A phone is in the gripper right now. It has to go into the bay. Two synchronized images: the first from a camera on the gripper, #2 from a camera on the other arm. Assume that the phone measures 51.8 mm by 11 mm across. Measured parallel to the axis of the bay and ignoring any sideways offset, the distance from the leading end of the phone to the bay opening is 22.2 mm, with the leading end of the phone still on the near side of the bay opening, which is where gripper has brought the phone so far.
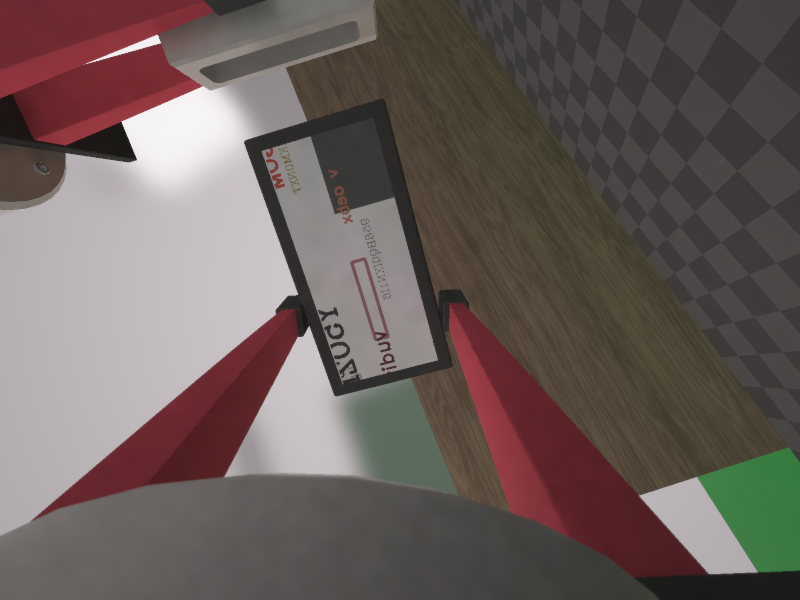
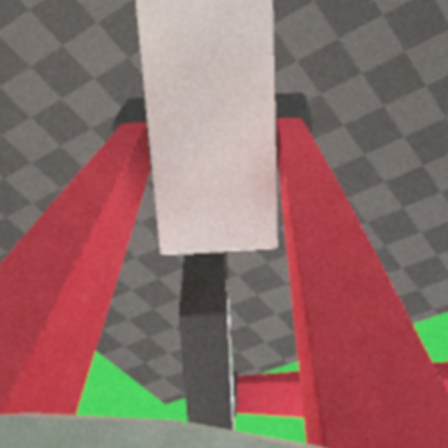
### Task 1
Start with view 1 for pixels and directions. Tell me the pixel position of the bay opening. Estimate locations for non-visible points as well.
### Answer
(282, 54)

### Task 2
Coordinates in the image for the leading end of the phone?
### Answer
(315, 123)

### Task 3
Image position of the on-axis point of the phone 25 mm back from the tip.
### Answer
(337, 192)

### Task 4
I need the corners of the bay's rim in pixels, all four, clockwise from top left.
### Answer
(196, 69), (357, 19), (361, 39), (216, 84)

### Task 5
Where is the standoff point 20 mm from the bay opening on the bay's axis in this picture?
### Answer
(301, 116)

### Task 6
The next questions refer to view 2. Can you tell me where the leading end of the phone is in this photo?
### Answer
(204, 248)

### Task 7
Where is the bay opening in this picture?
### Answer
(214, 178)

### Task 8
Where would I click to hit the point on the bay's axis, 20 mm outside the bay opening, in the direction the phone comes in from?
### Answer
(218, 248)

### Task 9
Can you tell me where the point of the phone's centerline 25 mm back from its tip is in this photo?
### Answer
(209, 325)

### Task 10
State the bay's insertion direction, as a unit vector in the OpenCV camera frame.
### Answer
[-0.04, -0.94, -0.35]

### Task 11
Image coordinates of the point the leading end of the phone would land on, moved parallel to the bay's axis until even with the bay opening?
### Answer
(199, 173)

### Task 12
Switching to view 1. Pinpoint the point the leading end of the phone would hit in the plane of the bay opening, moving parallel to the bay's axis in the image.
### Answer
(295, 55)

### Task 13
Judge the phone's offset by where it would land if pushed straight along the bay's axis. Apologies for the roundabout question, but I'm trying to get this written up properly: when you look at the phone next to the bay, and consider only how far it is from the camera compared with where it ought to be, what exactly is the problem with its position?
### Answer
It's too far from the camera

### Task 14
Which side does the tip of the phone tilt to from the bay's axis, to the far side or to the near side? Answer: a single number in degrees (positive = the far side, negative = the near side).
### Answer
0

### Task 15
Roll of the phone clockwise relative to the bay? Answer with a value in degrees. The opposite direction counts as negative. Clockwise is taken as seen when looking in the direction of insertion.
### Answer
-1
